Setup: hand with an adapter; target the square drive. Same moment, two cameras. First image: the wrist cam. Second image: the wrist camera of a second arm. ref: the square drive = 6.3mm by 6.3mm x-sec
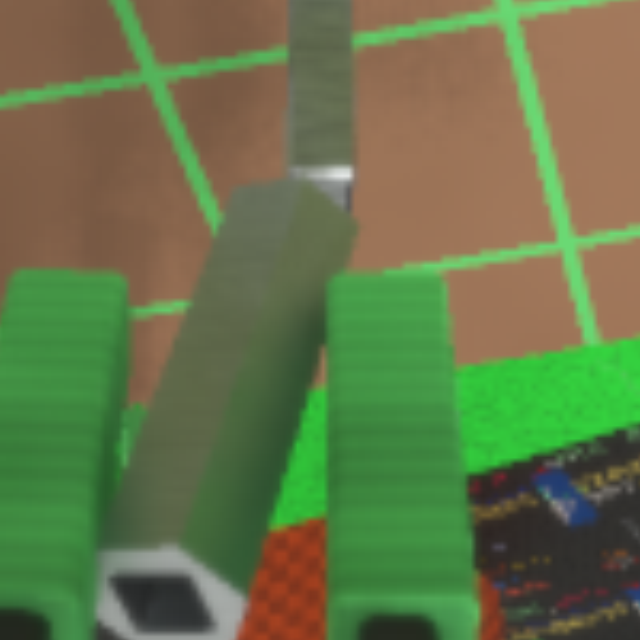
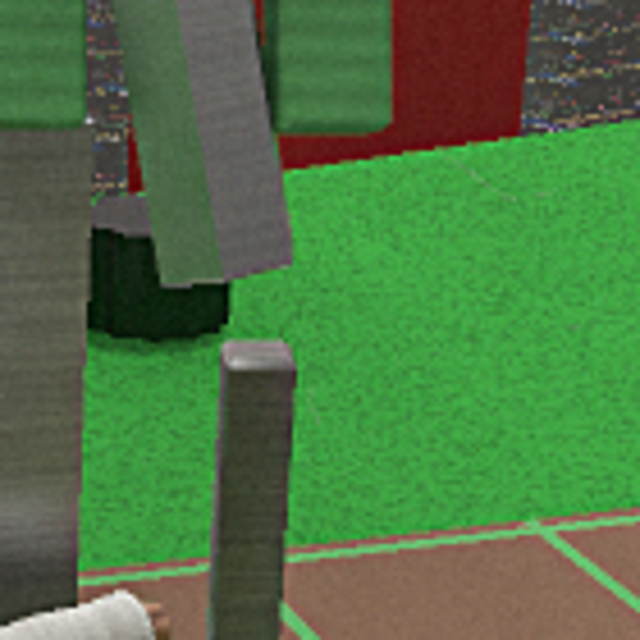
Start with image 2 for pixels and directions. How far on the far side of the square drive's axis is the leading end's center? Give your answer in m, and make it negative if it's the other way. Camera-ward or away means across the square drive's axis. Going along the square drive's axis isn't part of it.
+0.002

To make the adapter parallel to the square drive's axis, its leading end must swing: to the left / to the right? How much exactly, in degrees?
Left, 13°

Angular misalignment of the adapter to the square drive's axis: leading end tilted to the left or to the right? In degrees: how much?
Right, 13°

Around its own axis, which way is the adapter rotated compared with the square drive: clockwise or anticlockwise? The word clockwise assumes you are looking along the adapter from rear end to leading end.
Anticlockwise

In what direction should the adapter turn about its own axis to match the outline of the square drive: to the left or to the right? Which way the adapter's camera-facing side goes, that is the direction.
Left

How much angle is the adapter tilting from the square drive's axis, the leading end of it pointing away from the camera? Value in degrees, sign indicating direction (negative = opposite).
-8

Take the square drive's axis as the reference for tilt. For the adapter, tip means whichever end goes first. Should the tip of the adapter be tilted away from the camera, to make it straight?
Yes

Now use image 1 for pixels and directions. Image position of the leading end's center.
(290, 230)

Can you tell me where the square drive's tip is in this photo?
(319, 197)

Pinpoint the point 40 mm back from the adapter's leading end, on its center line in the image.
(180, 551)

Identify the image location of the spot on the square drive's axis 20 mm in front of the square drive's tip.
(318, 366)

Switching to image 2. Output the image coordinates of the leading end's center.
(229, 270)

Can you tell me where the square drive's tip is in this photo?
(259, 349)

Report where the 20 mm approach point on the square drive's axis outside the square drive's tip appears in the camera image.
(272, 132)

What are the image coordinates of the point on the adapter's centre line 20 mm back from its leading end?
(191, 49)

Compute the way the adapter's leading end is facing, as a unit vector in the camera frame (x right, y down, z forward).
[0.18, 0.97, 0.18]

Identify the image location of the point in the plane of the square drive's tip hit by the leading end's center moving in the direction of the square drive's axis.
(225, 339)

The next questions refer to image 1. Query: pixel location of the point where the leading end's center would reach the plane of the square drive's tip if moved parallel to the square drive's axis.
(291, 177)

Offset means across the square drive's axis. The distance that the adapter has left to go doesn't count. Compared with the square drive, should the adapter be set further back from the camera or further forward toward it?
Further back

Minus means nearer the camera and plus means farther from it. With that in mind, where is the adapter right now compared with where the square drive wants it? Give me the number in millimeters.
-3 mm
